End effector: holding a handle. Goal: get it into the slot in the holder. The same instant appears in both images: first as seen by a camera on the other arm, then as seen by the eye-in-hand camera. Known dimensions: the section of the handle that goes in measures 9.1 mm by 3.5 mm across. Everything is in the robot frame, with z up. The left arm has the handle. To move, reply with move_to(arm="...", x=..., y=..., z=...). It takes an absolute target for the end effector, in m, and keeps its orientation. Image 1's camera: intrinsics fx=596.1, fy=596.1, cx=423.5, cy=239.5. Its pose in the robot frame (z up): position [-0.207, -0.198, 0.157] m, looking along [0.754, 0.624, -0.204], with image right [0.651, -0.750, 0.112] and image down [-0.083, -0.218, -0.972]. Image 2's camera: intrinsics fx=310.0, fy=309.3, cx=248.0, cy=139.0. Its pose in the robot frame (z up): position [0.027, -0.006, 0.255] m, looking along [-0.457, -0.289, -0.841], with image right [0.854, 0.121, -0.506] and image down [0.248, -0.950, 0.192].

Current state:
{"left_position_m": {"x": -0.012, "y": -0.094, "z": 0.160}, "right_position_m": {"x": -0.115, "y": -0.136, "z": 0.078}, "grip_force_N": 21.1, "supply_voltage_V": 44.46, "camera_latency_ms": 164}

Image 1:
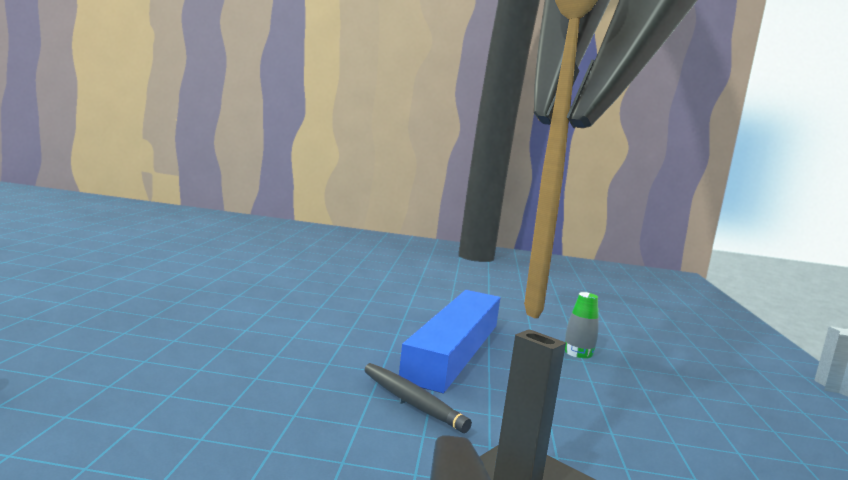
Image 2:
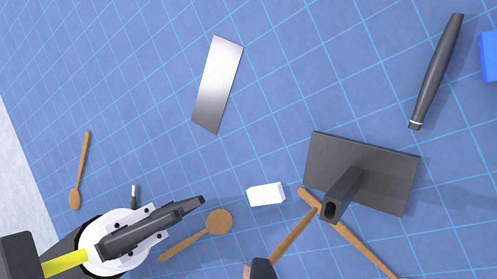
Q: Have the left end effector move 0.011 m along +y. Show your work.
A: Now at {"x": -0.012, "y": -0.094, "z": 0.160}
Move by {"x": 0.000, "y": 0.011, "z": 0.000}
x: -0.012 + 0.000 = -0.012
y: -0.094 + 0.011 = -0.083
z: 0.160 + 0.000 = 0.160
Answer: move_to(arm="left", x=-0.012, y=-0.083, z=0.160)

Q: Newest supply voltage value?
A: 44.46 V
